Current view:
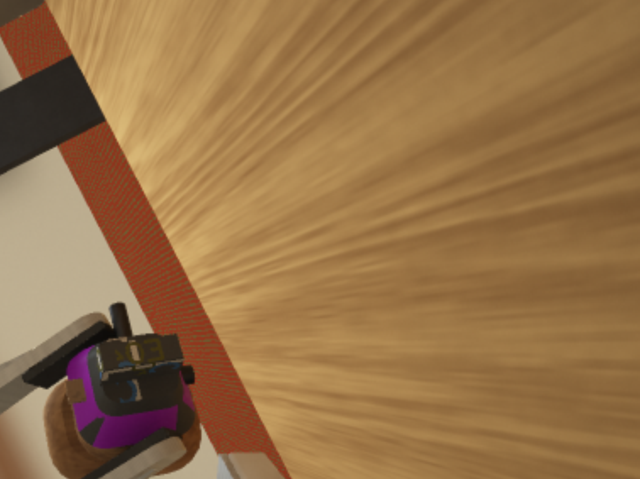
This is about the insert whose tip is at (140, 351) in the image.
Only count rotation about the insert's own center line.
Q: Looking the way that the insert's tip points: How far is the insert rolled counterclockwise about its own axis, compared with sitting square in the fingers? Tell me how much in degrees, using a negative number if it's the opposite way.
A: 17

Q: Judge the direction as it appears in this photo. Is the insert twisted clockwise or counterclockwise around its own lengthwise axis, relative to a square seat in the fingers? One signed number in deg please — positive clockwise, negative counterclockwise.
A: 17
